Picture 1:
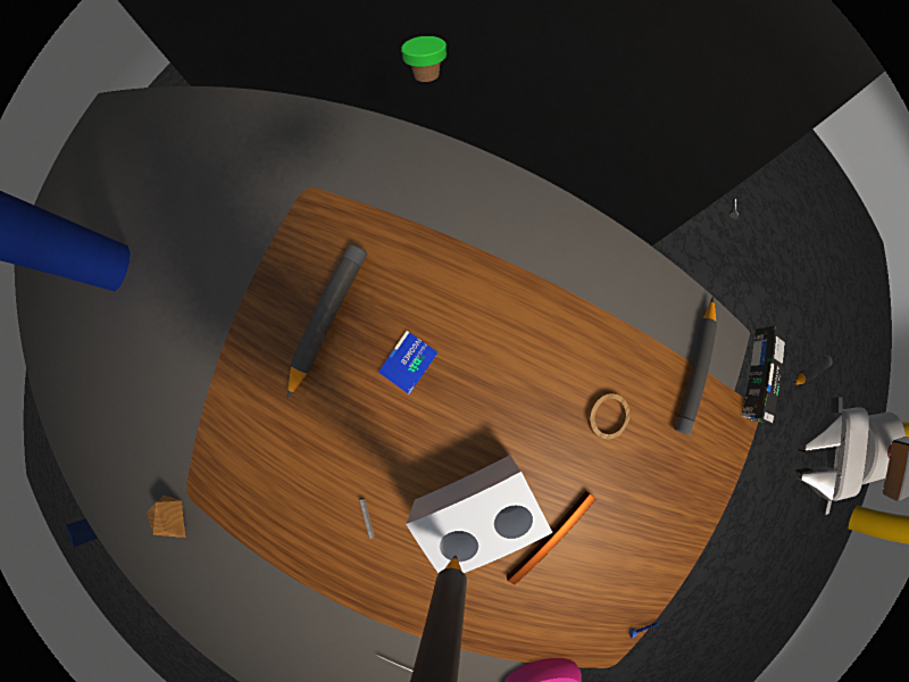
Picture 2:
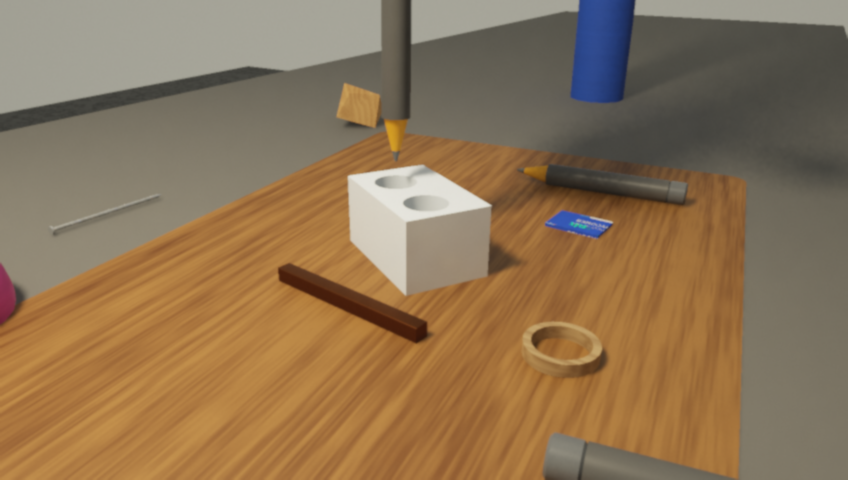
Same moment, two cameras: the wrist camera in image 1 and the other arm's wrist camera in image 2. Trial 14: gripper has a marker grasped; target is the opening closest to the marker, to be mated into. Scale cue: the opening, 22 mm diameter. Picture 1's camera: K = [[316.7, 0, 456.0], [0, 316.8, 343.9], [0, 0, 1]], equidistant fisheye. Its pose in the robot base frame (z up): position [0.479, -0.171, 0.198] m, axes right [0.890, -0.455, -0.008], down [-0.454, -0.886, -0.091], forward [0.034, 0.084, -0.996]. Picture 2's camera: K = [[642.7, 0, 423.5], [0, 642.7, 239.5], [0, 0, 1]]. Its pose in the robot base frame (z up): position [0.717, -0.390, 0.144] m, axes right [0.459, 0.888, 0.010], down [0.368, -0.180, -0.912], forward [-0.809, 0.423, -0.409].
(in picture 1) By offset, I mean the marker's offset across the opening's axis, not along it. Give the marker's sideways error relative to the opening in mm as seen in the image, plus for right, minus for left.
-1.9 mm
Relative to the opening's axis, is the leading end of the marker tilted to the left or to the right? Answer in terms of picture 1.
Right
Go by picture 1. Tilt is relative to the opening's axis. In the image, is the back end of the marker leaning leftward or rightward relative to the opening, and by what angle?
Leftward, 3.8°
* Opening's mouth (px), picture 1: [459, 546]
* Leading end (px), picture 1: [455, 556]
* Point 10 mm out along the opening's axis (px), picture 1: [458, 556]
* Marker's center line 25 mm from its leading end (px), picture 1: [451, 583]
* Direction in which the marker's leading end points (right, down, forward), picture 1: [0.07, 0.10, 0.99]
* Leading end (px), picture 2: [395, 161]
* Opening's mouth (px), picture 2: [395, 181]
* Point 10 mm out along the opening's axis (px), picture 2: [395, 163]
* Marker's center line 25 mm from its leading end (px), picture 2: [396, 111]
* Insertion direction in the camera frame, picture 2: [-0.01, 0.91, 0.41]
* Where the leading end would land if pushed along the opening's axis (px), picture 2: [396, 180]
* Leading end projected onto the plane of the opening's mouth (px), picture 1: [455, 546]
